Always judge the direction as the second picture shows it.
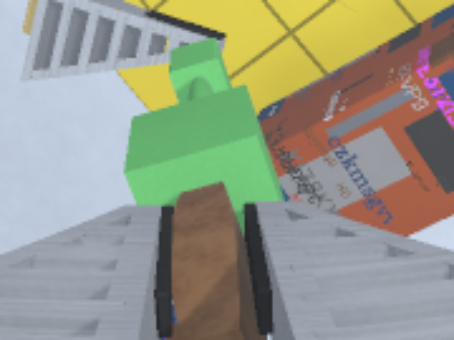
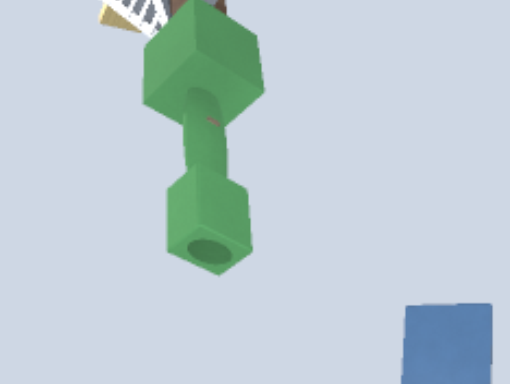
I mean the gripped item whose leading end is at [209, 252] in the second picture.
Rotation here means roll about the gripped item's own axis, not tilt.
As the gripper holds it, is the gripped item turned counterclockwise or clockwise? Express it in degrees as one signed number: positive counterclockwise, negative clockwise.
-16

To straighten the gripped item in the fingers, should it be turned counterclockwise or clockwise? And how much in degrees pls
16° counterclockwise
